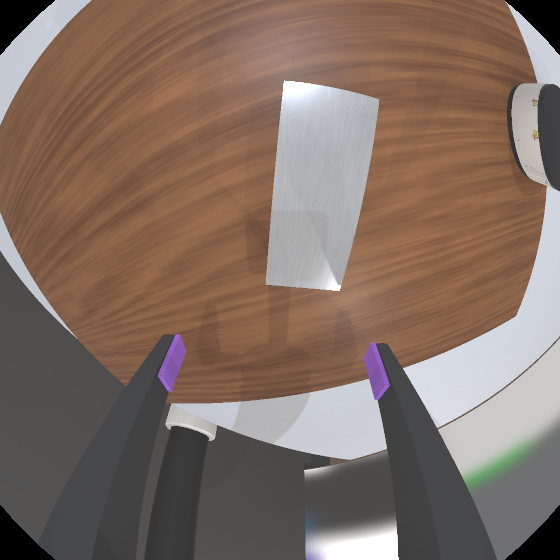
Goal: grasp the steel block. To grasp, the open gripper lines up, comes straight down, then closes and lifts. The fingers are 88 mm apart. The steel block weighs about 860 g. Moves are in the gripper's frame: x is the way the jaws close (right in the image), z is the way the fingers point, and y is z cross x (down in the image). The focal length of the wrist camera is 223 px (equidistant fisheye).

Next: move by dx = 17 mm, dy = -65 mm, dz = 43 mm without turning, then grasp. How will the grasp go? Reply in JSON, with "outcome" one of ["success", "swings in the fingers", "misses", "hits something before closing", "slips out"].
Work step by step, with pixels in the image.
Open fingertips: (225, 181) and (399, 196)
Their height above the table: 16 mm
Way in: clear.
The fingers overlap it by 14 mm from their tips.
Width at the pads: 39 mm
Once gripped, the pads press on it head-on.
Weight: about 860 g
Center of mass: (314, 189), 3 mm horizontally from the middle of where it's gripped
The pads can hold that.
Answer: {"outcome": "success"}

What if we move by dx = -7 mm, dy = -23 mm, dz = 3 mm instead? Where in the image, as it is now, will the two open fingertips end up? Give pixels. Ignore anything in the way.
(160, 301) and (365, 310)

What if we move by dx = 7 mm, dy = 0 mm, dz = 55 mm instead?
(222, 280) and (354, 285)
